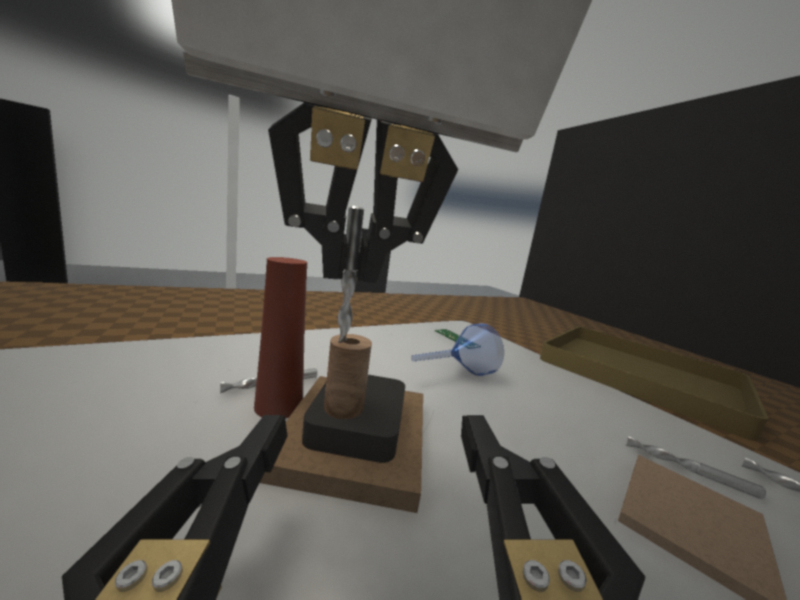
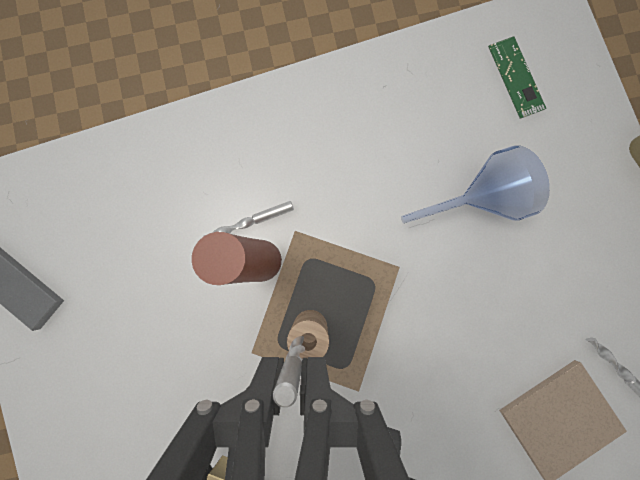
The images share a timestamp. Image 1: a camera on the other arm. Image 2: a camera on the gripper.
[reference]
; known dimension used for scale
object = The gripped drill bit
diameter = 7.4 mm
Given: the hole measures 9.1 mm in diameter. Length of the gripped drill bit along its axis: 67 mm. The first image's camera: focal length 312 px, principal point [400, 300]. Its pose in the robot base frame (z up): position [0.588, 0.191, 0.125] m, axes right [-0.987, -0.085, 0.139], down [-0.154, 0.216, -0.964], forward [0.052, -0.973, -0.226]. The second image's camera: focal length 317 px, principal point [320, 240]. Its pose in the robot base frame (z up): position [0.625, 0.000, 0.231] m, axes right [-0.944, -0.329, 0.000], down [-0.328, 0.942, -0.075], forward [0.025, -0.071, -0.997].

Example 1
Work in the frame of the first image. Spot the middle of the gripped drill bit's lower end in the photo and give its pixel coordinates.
[342, 340]
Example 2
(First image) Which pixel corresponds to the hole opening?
[351, 341]
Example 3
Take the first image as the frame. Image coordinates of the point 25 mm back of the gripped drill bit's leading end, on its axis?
[347, 293]
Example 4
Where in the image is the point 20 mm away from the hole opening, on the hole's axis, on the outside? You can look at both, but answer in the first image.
[355, 304]
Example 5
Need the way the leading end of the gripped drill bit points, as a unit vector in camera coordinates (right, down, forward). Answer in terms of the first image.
[-0.14, 0.96, 0.23]
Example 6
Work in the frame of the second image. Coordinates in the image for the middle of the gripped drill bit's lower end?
[299, 342]
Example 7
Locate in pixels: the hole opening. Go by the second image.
[308, 341]
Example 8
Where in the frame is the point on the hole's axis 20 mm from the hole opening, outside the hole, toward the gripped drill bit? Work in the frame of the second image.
[306, 352]
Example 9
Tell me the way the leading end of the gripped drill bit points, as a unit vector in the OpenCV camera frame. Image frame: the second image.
[0.00, 0.08, 1.00]
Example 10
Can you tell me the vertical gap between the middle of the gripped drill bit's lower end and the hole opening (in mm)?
0.2
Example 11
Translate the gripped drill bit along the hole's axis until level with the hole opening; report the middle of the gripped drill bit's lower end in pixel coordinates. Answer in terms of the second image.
[299, 342]
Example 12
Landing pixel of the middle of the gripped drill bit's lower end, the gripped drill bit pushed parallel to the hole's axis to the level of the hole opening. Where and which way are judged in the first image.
[342, 340]
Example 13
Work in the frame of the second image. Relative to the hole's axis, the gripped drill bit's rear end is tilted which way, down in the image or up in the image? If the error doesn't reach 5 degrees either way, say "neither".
neither
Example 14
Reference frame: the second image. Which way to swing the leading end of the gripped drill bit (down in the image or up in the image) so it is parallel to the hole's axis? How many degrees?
0 degrees
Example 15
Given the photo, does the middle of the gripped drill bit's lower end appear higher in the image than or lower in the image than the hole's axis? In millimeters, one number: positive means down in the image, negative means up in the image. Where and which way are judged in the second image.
0.1
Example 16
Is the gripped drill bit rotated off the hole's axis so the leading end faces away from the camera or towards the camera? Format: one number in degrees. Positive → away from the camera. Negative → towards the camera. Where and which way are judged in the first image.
0
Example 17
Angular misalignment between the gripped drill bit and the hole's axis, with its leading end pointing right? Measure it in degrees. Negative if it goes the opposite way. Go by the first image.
0
